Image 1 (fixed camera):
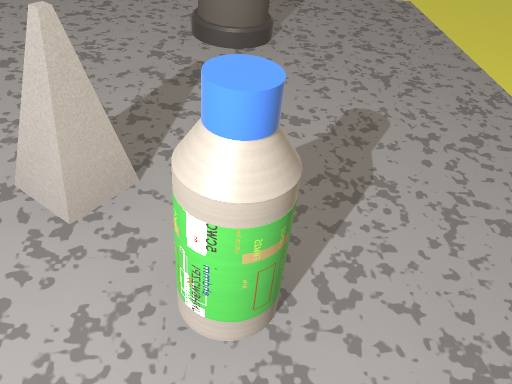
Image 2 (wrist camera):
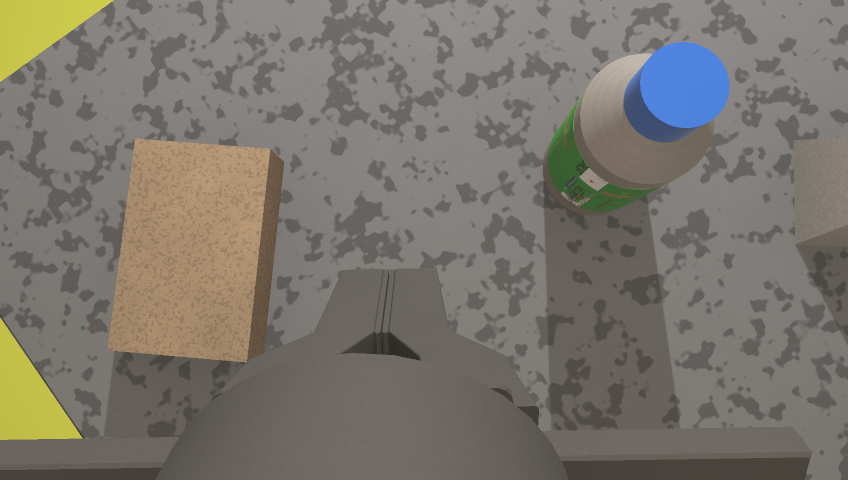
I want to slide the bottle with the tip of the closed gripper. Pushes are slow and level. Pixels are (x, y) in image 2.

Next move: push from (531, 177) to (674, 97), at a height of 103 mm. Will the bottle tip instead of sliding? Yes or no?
Yes
